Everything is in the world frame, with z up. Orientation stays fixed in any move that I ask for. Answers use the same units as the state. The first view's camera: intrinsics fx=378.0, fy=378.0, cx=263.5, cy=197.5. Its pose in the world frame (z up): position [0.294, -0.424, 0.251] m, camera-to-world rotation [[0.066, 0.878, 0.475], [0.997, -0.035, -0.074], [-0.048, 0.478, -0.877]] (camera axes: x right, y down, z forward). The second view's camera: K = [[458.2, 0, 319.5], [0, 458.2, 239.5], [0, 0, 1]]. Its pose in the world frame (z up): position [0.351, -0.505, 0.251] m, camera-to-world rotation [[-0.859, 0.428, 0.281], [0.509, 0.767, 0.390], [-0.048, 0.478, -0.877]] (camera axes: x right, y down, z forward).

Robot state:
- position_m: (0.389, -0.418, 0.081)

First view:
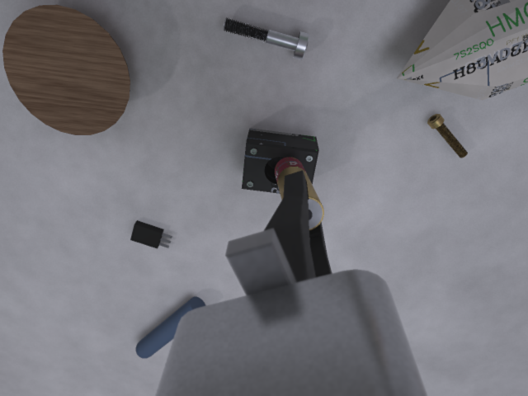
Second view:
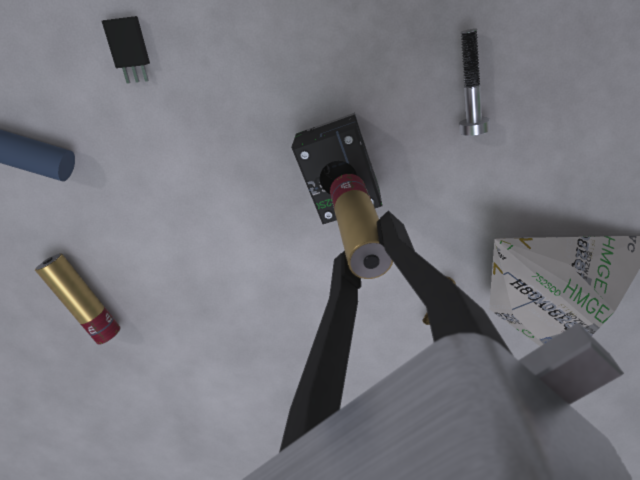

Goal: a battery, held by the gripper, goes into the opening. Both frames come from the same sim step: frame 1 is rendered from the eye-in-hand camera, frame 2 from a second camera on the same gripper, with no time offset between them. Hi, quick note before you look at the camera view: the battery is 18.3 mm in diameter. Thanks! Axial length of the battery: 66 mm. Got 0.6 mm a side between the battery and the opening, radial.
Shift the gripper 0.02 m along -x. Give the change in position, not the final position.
(-0.020, 0.000, 0.000)
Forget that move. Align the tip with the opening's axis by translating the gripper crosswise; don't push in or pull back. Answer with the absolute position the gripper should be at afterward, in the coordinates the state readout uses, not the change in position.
(0.391, -0.424, 0.081)
